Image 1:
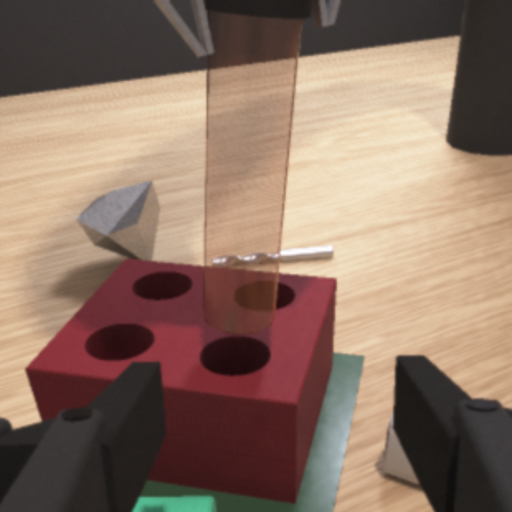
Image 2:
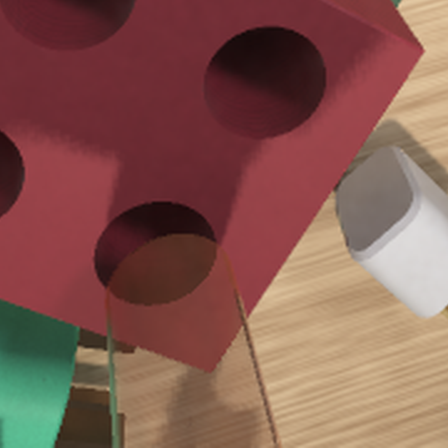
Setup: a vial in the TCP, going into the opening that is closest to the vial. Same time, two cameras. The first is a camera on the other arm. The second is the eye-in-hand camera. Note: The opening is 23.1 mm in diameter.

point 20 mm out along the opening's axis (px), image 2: (156, 342)
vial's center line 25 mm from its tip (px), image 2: (191, 412)
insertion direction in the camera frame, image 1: [0.01, 0.78, 0.63]

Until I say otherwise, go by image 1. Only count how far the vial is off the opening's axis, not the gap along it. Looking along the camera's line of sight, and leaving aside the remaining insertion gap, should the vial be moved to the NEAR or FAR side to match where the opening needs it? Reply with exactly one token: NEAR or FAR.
NEAR

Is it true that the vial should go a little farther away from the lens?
No
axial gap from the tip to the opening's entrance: 11.6 mm

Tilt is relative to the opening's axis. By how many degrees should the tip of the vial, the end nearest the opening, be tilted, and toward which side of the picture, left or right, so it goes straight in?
6° to the right
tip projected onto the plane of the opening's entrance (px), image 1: (240, 349)
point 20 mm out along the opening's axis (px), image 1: (231, 300)
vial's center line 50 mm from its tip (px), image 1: (247, 153)
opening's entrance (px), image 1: (235, 355)
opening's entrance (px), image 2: (156, 254)
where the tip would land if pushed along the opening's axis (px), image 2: (169, 239)

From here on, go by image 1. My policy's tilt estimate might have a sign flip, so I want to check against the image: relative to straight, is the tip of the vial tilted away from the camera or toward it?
The tip is tilted toward the camera.

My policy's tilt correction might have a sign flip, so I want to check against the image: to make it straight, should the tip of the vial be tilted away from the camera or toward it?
The tip should be tilted away from the camera.
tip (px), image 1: (238, 318)
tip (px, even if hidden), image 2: (170, 286)

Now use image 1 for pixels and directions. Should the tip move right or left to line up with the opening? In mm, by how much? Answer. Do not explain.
left, 1.8 mm

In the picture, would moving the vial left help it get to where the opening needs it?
Yes
